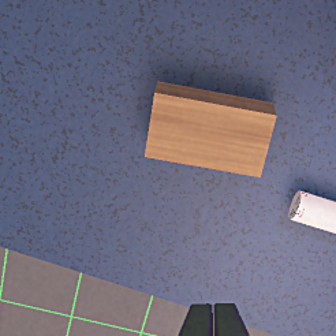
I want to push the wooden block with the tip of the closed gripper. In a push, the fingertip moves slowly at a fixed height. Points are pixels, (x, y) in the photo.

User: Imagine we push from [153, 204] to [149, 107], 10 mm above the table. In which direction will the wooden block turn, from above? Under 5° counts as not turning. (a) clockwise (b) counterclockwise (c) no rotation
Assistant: a
